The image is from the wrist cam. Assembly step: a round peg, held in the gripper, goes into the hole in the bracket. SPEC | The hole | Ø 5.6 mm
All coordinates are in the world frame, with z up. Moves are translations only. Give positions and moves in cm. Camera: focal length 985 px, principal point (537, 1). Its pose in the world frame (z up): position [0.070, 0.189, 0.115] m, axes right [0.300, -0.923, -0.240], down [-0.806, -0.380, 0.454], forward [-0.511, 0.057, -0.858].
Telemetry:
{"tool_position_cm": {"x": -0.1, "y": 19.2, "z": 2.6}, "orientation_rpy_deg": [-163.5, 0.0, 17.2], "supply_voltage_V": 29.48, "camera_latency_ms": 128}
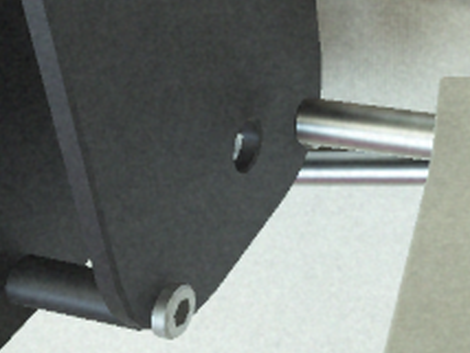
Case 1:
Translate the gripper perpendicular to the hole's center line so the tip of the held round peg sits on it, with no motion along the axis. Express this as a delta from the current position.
{"x": 0.0, "y": 0.0, "z": 0.6}
